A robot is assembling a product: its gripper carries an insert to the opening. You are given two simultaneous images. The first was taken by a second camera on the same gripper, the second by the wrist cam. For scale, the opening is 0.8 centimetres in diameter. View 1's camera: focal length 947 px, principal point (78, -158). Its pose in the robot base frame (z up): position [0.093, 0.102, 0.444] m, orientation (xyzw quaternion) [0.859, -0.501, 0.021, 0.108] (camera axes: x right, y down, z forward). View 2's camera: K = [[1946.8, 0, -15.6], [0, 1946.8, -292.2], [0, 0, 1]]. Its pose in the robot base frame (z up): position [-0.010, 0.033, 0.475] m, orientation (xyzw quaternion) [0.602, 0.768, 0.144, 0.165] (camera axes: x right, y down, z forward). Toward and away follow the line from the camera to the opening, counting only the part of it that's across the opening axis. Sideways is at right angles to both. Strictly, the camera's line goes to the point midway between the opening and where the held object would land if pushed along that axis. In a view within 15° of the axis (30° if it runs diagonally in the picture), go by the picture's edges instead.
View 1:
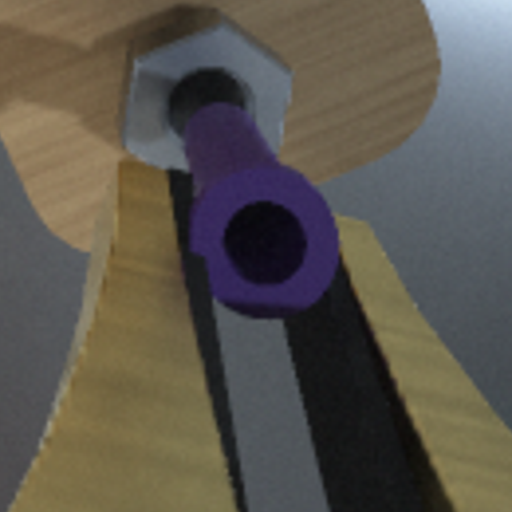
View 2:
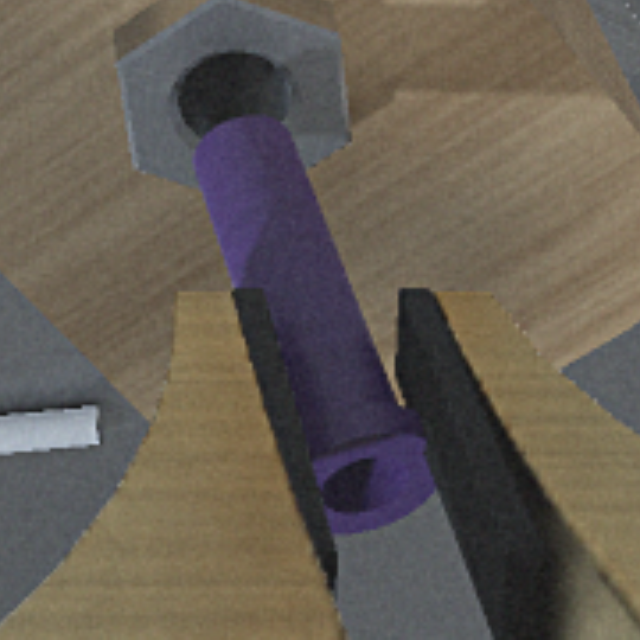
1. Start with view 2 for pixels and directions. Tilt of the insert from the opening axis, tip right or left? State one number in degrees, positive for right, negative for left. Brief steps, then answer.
Tip at (242, 152)
20 mm back along its center line: (333, 399)
If it were straight, that would be at (275, 353)
The difference has a component of 50.4 px right
At about 16.91 px/mm, that's 50.4 / 16.91 = 3.0 mm
Its tail end leans asin(3.0 / 20) = 9° that way, so its tip points left
Answer: -9
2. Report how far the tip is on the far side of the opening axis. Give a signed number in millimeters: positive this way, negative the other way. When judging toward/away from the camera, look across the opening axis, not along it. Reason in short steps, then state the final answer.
View 2: tip at (242, 152), opening at (235, 105)
View 1: tip at (221, 141), opening at (208, 111)
Let g be the gap along the axis, d the offset away from view 2's camera, and s the offset to the right in view 2
s ≈ 0.0 mm
In view 2 it looks 3.2 mm out along the axis: 0.56 g + 0.83 d = 3.2
In view 1 it looks 2.9 mm out along the axis: 0.49 g - 0.75 d - 0.45 s = 2.9
Solving: g = 5.8 mm, d = -0.1 mm
Answer: -0.1
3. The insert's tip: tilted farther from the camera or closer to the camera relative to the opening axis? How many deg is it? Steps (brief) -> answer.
Tip at (242, 152)
20 mm back along its center line: (333, 399)
If it were straight, that would be at (275, 353)
The difference has a component of 63.1 px farther from the camera
At about 13.33 px/mm, that's 63.1 / 13.33 = 4.7 mm
Its tail end leans asin(4.7 / 20) = 14° that way, so its tip points closer to the camera
Answer: 14 degrees closer
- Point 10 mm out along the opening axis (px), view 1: (232, 165)
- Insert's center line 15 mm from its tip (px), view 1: (242, 191)
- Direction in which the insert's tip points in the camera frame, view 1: [0.04, 0.06, 1.00]
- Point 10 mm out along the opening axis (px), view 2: (249, 191)
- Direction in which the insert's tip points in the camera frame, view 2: [-0.16, -0.56, 0.81]
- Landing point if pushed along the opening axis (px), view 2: (235, 104)
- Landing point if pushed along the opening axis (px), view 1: (208, 112)
